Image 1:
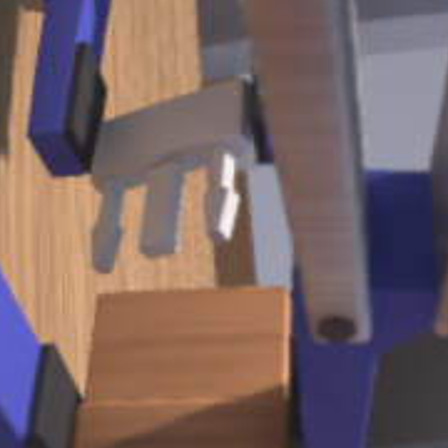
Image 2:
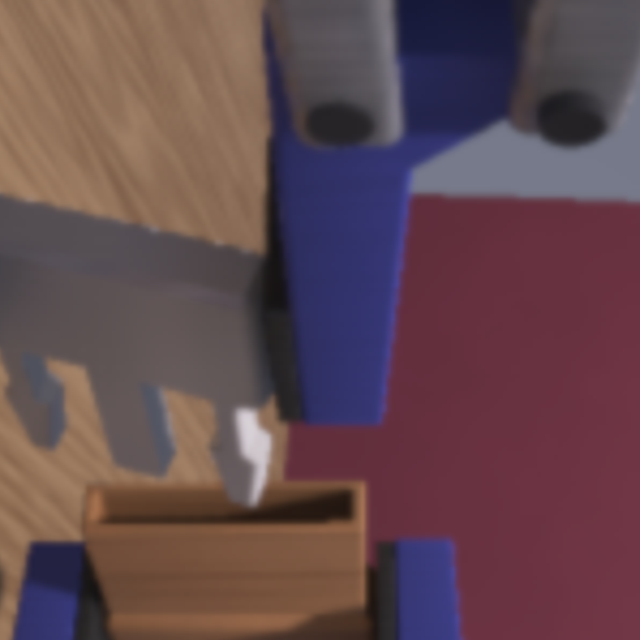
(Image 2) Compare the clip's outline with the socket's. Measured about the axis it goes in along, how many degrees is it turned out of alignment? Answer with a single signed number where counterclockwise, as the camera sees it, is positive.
-18 degrees
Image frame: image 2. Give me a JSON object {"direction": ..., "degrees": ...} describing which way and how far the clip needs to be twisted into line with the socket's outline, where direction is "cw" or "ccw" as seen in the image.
{"direction": "ccw", "degrees": 18}
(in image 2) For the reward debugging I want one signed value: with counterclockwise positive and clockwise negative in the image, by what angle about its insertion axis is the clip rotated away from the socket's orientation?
-18°
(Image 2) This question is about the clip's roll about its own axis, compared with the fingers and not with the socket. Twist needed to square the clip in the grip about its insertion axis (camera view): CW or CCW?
CCW
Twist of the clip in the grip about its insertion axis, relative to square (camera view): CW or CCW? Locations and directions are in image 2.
CW
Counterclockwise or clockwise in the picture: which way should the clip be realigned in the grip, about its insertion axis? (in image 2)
counterclockwise
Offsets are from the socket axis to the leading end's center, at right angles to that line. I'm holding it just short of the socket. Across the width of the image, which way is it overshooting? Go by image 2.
To the left.
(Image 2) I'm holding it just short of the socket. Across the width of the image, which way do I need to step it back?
To the right.
